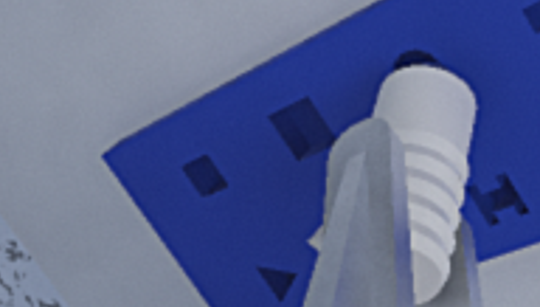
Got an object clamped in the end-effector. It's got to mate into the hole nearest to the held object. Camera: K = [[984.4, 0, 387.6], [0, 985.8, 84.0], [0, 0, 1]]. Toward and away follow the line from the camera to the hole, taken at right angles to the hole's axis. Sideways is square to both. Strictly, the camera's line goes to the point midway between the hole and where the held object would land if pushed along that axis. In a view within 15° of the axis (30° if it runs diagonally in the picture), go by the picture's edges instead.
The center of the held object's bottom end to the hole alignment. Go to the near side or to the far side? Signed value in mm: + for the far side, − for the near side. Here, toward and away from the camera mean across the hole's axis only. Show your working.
Tip at x=433, y=77, hole at x=418, y=74
Gap along the axis ≈ 1.4 mm
Pushed straight in, it lands at x=436, y=74
Its miss has a component of 11.4 px to the near side
Scale that way ≈ 4.75 px/mm
Offset = 11.4 / 4.75 = 2.4 mm
Answer: 2.4

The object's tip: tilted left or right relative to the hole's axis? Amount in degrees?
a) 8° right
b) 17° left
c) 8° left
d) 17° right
b

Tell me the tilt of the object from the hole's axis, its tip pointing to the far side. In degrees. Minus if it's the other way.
-10
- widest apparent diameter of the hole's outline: 52 px
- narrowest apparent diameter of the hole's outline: 43 px
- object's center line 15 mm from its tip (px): x=418, y=140
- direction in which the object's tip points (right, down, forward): [0.20, -0.69, 0.70]
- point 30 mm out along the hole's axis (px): x=350, y=156
